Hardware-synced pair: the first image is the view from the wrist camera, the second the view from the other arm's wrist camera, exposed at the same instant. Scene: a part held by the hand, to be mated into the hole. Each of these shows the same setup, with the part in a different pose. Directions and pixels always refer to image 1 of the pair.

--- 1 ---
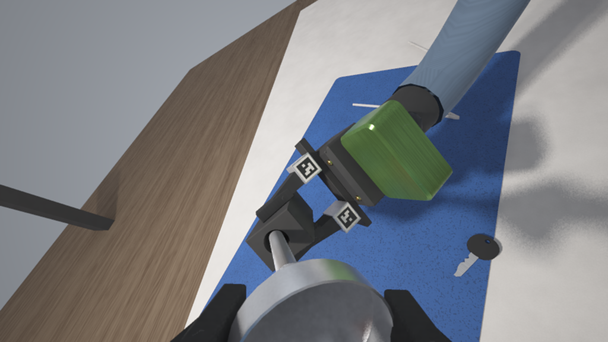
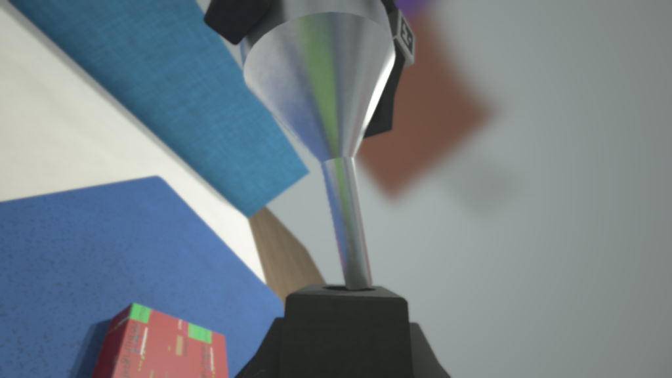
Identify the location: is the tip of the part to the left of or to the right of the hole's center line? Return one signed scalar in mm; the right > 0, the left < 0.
-1.4
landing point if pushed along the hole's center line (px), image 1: (276, 235)
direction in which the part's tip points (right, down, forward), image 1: [-0.29, -0.13, 0.95]

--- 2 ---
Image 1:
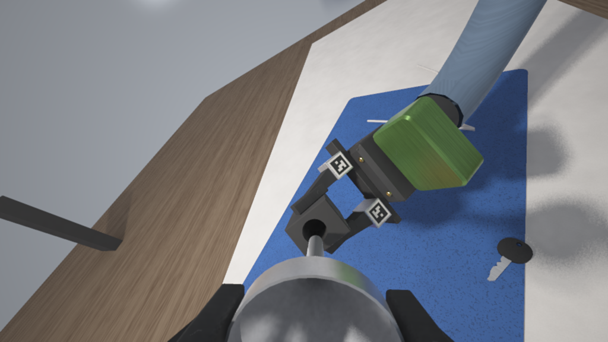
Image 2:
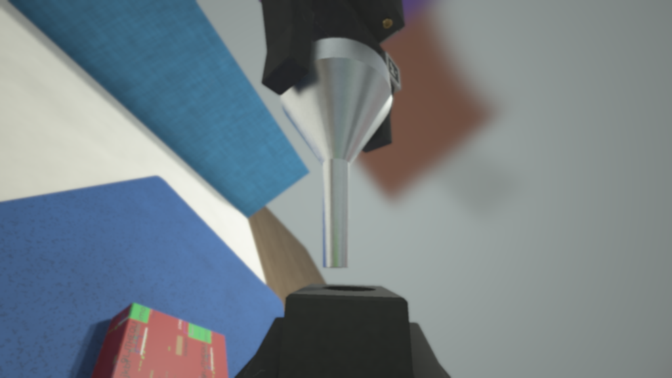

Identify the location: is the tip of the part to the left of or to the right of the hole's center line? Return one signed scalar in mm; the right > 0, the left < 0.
0.7

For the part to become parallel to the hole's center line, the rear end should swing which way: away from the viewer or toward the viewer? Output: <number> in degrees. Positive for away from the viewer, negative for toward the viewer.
-3
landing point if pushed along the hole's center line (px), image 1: (315, 238)
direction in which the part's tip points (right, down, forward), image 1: [0.07, -0.06, 1.00]

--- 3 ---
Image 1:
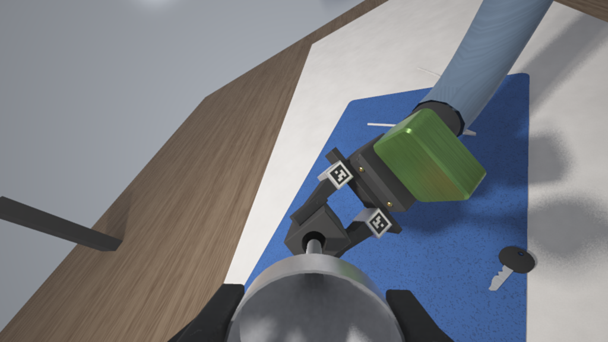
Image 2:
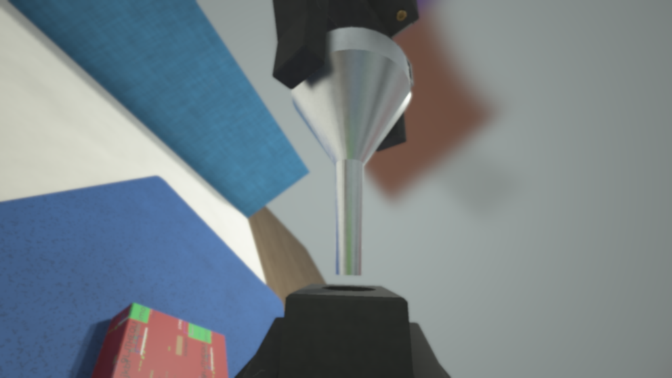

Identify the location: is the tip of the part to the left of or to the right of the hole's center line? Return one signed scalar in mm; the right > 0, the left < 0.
0.0

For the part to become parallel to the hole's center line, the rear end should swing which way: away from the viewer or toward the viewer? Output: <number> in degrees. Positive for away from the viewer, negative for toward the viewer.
0
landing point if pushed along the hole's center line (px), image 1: (314, 243)
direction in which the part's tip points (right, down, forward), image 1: [0.05, -0.02, 1.00]
